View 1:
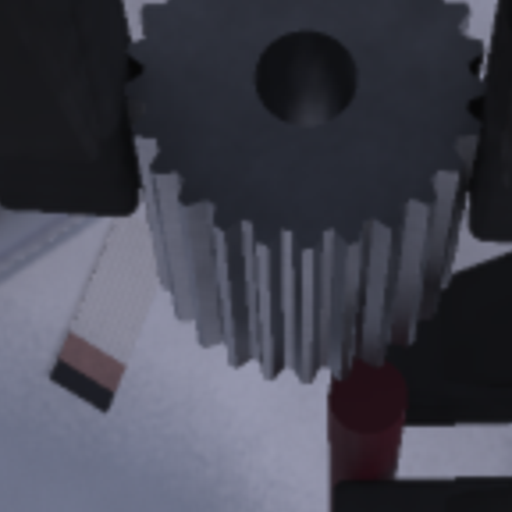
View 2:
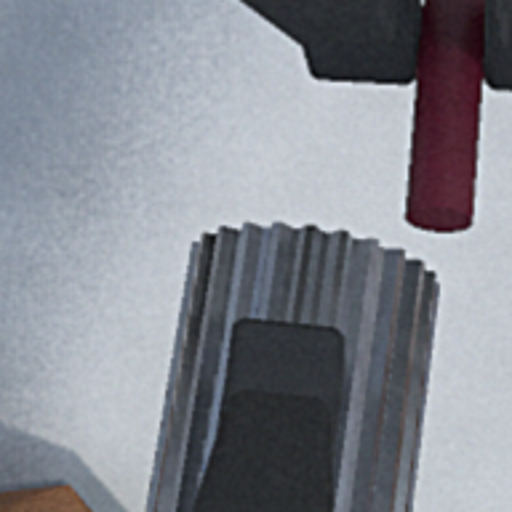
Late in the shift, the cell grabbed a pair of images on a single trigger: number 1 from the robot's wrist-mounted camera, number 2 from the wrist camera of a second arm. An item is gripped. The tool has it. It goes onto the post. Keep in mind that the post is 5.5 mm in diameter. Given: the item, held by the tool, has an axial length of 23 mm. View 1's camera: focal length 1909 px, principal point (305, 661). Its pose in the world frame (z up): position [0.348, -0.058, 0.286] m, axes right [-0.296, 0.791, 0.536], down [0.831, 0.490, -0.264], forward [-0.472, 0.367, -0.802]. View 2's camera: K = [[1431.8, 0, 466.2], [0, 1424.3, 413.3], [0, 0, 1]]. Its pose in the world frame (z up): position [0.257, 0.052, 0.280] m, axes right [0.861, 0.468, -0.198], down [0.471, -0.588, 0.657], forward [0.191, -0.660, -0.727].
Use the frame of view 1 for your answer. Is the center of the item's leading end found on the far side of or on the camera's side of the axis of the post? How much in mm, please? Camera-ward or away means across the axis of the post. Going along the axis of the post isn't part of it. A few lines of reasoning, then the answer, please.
View 1: leading end at (304, 240), post at (367, 395)
View 2: leading end at (316, 271), post at (438, 220)
Let g be the gap along the axis, d the offset away from view 1's camera, and s the offset to the right in view 1
s ≈ -4.4 mm
In view 1 it looks 10.1 mm out along the axis: 0.28 g + 0.96 d + 0.06 s = 10.1
In view 2 it looks 4.9 mm out along the axis: 0.93 g + 0.01 d - 0.37 s = 4.9
Solving: g = 3.4 mm, d = 9.8 mm
=> Far side, 9.8 mm
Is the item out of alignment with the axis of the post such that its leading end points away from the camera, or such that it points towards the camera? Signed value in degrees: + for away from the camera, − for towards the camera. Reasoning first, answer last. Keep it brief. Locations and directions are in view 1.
If it were straight, the item would be seen about 21° from end-on
It's seen about 23° from end-on
Its back end leans 23 - 21 = 2° away from the camera, so its leading end points towards the camera
=> -2
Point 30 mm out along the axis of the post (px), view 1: (378, 239)
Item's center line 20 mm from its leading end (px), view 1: (306, 102)
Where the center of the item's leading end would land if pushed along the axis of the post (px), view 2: (319, 232)
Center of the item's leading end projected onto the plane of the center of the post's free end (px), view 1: (305, 258)
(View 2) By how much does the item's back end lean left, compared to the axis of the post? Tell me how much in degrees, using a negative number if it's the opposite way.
3
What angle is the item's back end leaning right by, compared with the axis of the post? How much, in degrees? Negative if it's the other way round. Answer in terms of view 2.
-3
